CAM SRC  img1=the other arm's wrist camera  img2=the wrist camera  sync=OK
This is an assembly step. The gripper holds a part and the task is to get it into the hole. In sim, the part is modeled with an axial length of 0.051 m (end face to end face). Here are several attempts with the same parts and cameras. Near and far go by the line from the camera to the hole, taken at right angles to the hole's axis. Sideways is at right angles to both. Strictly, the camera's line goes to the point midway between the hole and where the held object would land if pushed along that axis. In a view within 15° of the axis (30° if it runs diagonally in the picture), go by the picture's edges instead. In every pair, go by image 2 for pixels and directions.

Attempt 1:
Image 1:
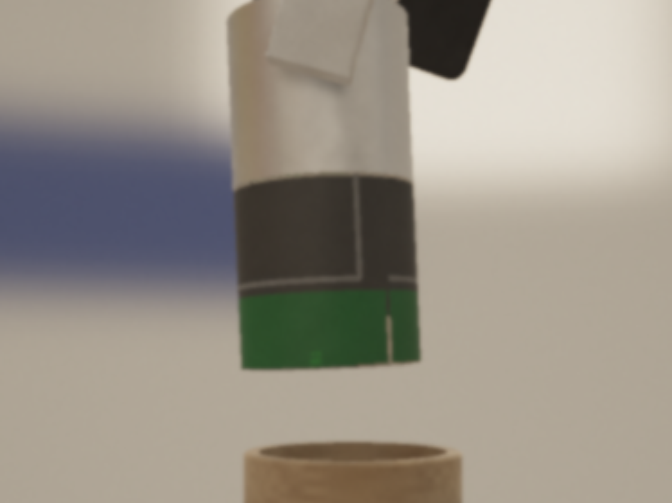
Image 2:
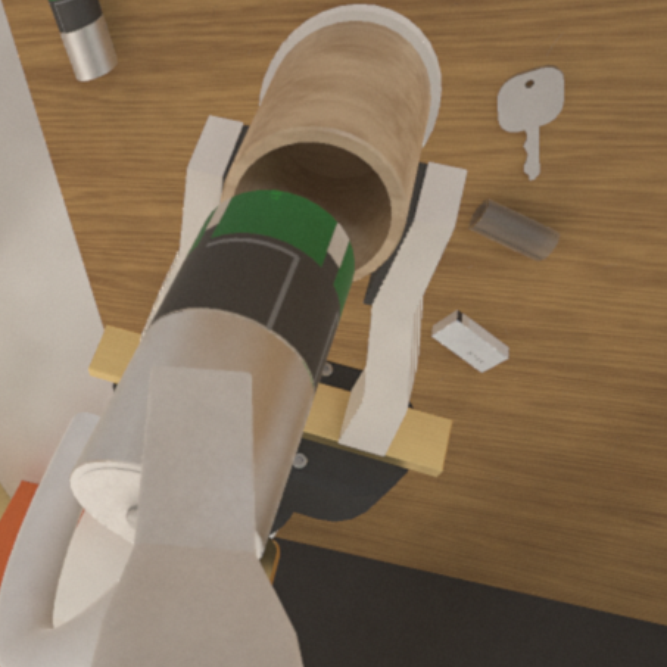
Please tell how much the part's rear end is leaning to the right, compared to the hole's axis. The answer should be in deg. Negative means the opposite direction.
-2
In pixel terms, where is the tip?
(274, 261)
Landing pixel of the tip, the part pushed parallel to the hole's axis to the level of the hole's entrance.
(290, 214)

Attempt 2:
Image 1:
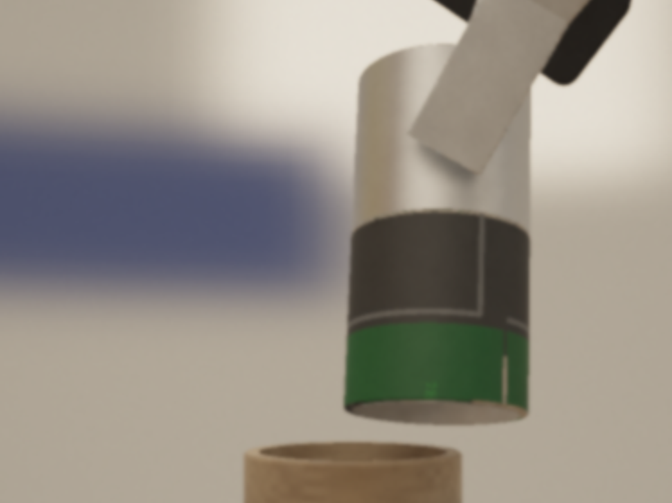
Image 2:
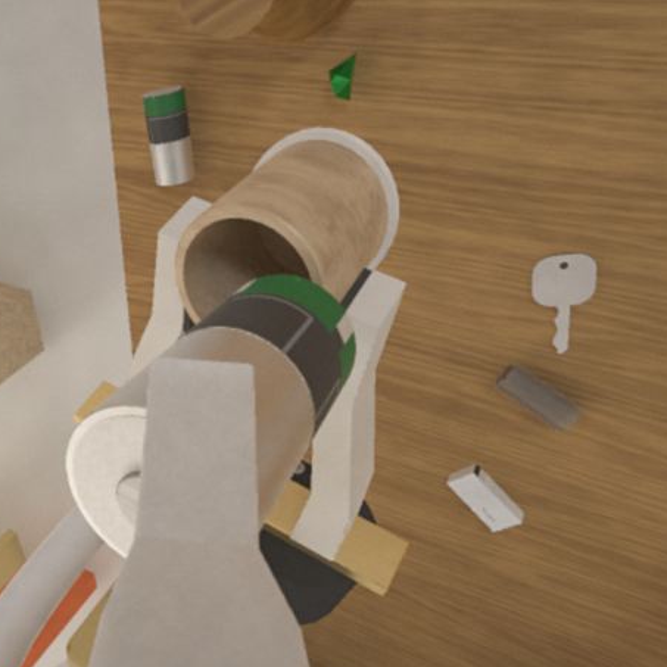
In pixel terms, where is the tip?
(283, 345)
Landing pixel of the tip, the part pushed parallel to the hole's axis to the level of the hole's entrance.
(295, 330)

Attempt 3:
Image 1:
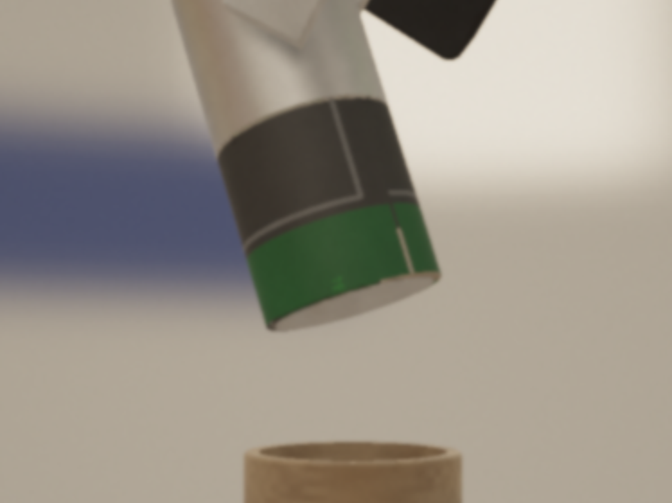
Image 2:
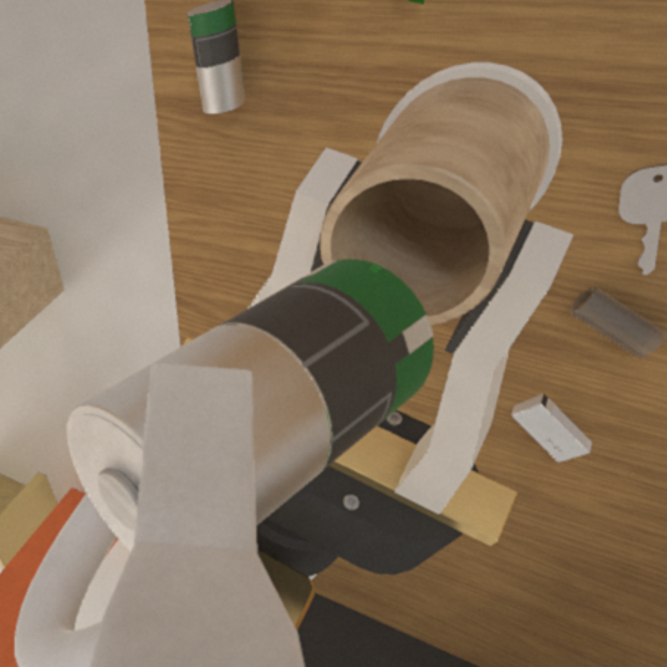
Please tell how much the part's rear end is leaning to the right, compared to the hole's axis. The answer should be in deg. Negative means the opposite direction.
-17
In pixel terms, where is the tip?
(358, 336)
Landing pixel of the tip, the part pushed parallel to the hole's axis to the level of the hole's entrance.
(401, 265)

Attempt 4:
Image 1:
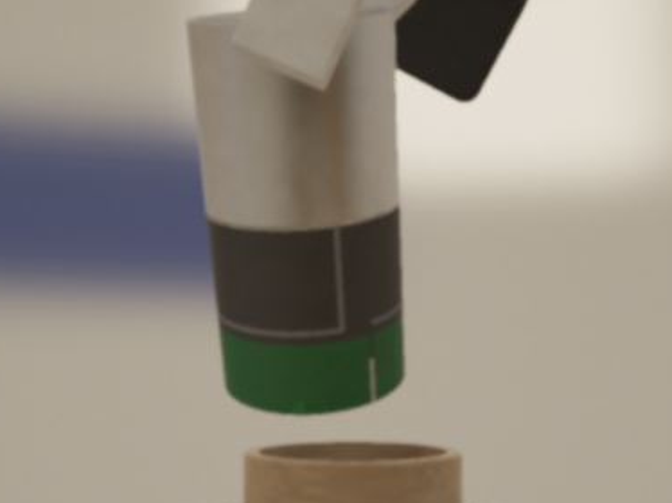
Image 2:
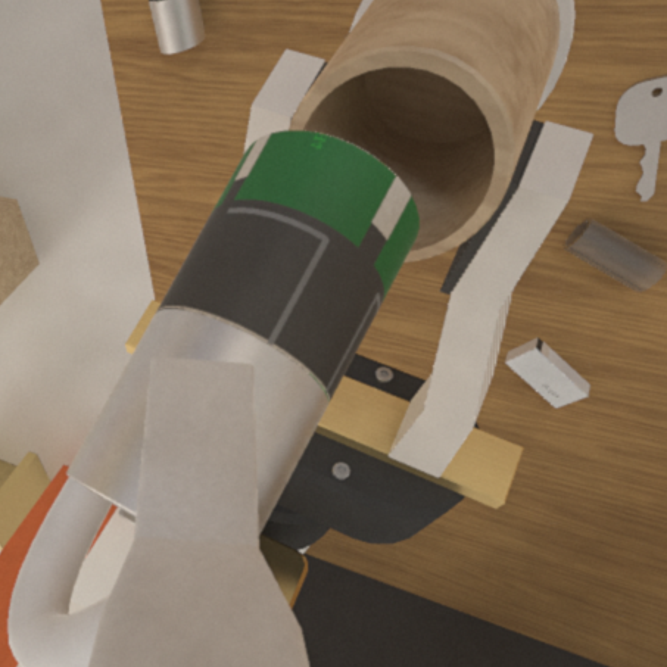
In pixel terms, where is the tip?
(326, 201)
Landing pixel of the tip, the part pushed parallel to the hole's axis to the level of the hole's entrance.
(351, 159)

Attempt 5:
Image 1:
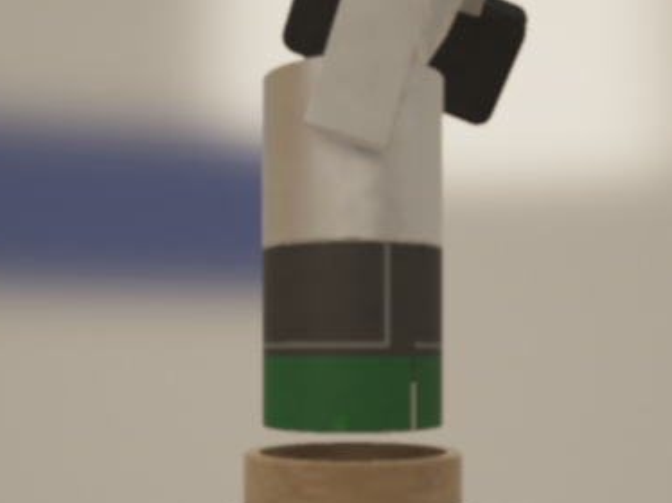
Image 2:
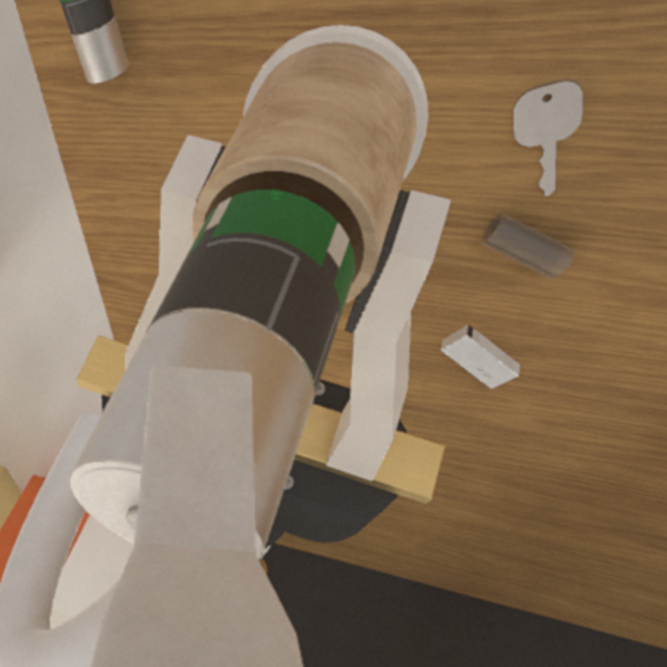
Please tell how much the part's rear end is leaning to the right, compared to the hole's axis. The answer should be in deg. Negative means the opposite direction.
0
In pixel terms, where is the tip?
(274, 261)
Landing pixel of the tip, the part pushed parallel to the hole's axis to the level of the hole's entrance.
(279, 247)
